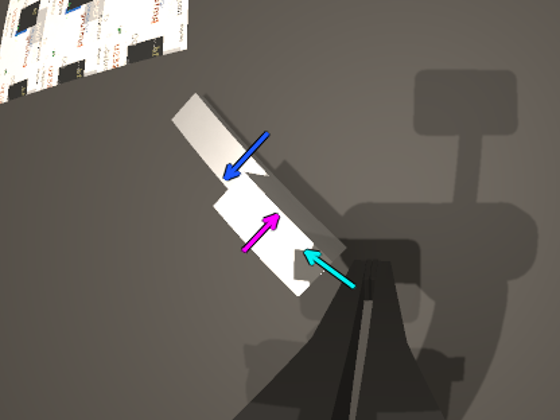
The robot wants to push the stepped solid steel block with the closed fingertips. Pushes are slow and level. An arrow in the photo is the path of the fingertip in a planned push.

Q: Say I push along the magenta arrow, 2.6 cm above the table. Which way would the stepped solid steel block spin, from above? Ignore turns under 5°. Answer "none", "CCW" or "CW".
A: CCW
